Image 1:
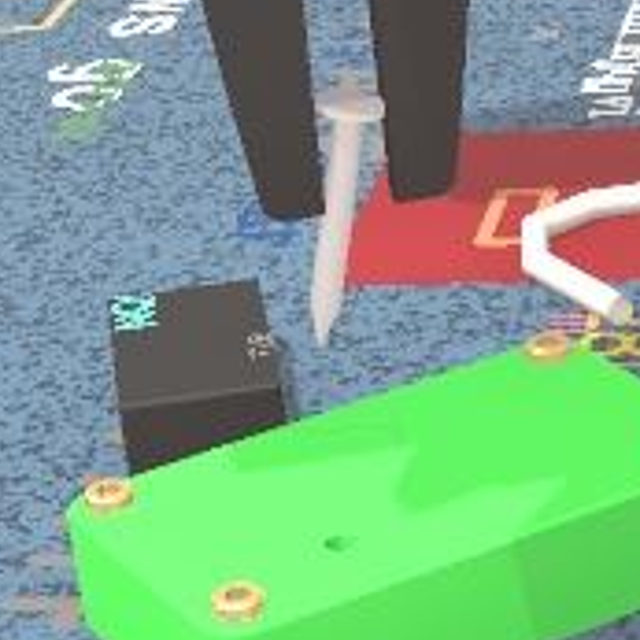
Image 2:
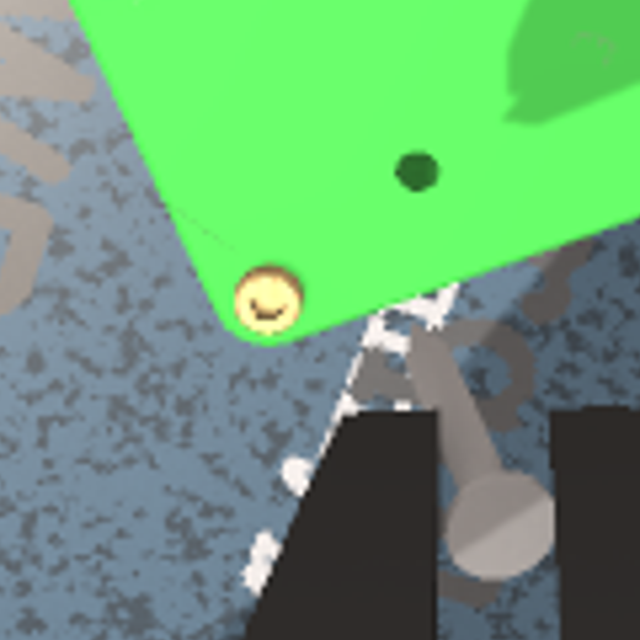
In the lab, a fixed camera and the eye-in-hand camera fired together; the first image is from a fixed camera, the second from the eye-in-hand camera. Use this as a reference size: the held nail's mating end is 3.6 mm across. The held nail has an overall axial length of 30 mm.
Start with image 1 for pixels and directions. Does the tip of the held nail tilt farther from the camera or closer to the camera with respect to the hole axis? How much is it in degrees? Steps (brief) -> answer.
If it were straight, the held nail would be seen about 66° from end-on
It's seen about 67° from end-on
Its rear end leans 67 - 66 = 1° farther from the camera, so its tip points closer to the camera
So: 1° closer
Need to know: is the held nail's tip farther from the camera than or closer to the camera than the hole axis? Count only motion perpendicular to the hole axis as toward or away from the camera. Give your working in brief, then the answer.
Image 1: tip at [320, 345], hole at [340, 543]
Image 2: tip at [414, 325], hole at [417, 171]
Let g be the gap along the axis, d the offset away from image 1's camera, and s the offset to the right in image 1
s ≈ 0.4 mm
In image 1 it looks 23.5 mm out along the axis: 0.89 g + 0.46 d = 23.5
In image 2 it looks 12.4 mm out along the axis: 0.4 g - 0.92 d + 0.02 s = 12.4
Solving: g = 27.2 mm, d = -1.6 mm
So: closer
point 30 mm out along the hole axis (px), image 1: [313, 319]
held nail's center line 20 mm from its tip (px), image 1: [340, 186]
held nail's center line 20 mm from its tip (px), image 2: [469, 453]
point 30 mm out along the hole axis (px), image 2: [409, 323]
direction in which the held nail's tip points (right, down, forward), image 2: [-0.23, -0.31, 0.92]
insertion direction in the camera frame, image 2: [-0.01, -0.31, 0.95]
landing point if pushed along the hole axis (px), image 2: [420, 187]
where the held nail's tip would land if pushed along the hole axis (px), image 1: [344, 548]
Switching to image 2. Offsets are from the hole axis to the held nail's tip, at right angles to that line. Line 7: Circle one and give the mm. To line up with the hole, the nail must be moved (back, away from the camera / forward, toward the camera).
Forward, toward the camera, 1.6 mm
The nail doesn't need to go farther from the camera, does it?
No, it doesn't.
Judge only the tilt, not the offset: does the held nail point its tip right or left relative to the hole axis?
left
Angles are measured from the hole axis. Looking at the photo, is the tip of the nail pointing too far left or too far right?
It's pointing too far left.
